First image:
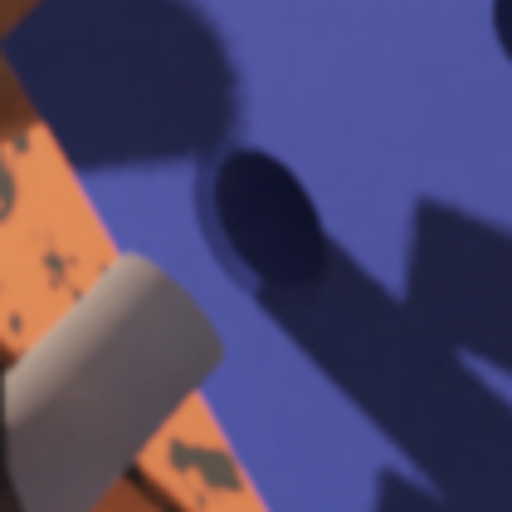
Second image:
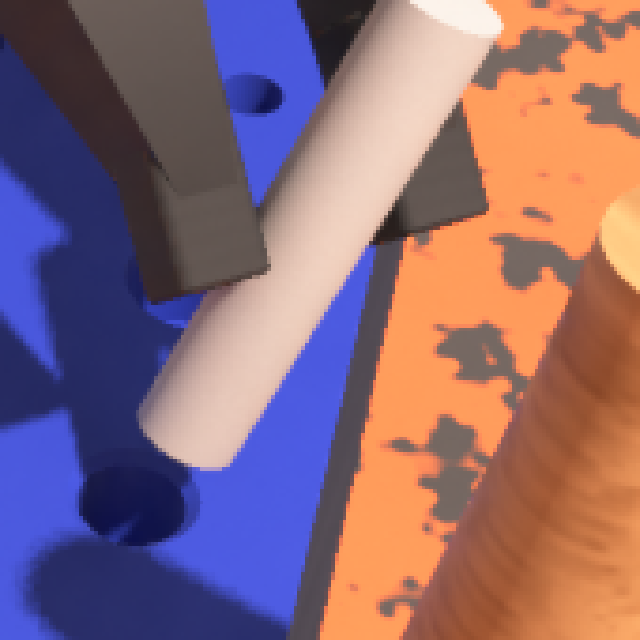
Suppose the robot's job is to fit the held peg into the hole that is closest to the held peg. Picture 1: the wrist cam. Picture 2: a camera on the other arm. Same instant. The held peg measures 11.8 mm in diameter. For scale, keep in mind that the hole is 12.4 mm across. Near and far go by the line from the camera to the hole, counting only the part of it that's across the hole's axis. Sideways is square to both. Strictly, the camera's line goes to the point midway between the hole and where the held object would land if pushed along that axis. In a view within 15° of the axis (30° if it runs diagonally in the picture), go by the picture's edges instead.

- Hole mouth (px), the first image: [257, 224]
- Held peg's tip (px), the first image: [169, 309]
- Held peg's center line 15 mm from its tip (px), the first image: [48, 440]
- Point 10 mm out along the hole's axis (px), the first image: [178, 271]
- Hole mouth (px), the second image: [133, 496]
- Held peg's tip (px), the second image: [186, 433]
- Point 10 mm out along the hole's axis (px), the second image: [144, 435]
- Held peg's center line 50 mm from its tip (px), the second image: [417, 51]
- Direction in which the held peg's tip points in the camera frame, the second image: [-0.35, 0.71, 0.61]
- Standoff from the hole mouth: 9.6 mm
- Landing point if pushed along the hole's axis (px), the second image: [174, 492]
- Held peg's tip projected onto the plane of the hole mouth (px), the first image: [244, 264]
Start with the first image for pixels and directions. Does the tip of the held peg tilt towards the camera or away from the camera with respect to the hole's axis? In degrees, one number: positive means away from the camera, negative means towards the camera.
-16
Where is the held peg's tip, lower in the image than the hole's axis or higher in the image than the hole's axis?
Lower
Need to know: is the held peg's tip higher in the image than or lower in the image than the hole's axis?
Lower
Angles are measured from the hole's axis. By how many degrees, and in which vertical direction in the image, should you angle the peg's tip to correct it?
15° down
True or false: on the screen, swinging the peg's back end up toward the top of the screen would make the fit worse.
False
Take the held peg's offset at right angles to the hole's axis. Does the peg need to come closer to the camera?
Yes.
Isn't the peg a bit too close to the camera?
No
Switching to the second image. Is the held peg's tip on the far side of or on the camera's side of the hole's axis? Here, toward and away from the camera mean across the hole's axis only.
Far side
